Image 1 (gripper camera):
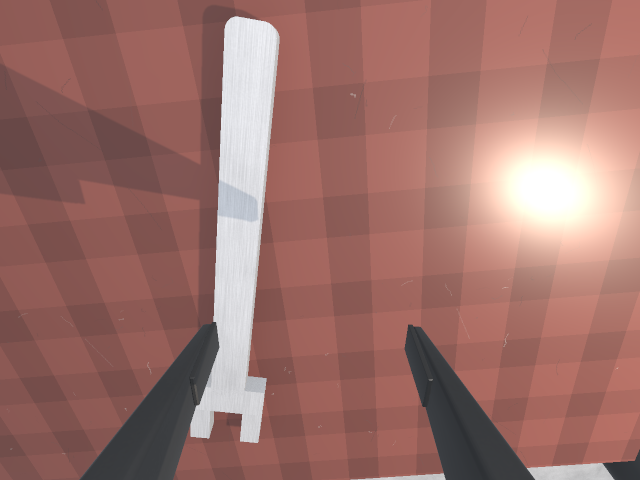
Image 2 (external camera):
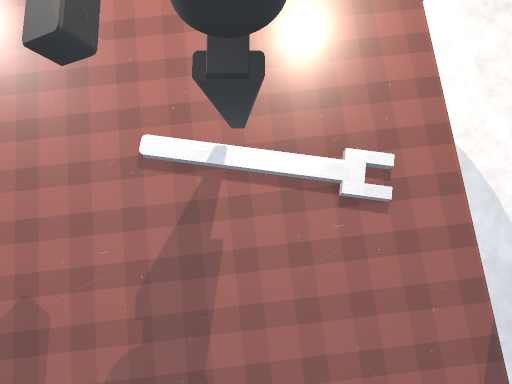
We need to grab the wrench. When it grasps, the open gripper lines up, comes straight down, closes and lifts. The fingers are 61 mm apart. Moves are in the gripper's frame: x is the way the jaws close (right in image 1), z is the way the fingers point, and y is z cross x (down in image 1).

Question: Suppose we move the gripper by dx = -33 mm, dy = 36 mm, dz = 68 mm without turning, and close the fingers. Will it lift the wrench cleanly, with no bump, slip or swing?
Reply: Yes.
